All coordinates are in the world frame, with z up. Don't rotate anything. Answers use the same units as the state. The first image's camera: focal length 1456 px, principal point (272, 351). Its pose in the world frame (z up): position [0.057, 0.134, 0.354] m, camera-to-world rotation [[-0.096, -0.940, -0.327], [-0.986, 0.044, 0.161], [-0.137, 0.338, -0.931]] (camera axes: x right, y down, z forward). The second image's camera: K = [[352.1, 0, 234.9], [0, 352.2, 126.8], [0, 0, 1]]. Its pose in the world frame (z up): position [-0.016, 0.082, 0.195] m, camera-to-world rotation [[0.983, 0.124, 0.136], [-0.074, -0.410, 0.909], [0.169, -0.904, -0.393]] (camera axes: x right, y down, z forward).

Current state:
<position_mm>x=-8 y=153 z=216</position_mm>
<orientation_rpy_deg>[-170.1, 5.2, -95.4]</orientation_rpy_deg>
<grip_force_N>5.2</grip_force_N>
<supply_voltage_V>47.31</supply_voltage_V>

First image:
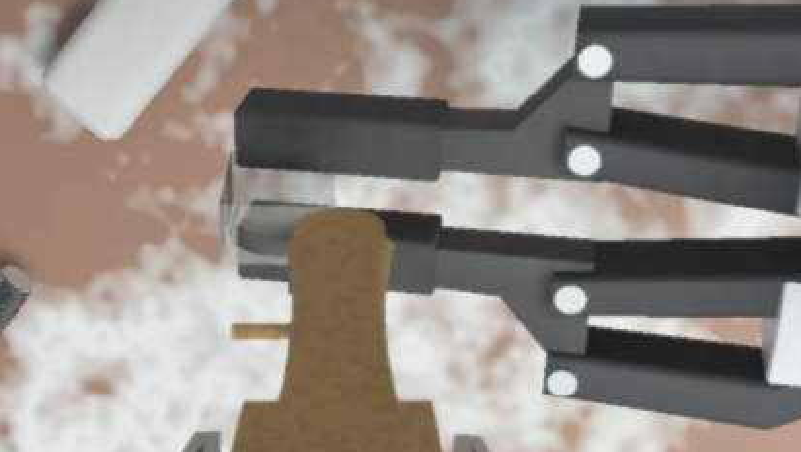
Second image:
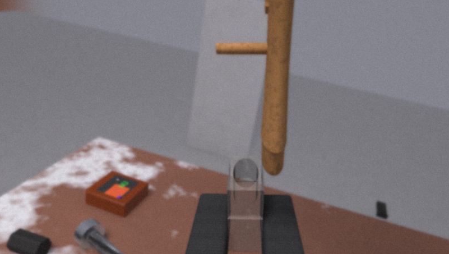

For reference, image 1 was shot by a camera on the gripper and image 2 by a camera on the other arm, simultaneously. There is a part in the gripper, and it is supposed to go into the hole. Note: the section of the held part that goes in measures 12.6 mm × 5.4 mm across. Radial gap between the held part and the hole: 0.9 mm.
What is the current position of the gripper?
x=-8 y=153 z=216
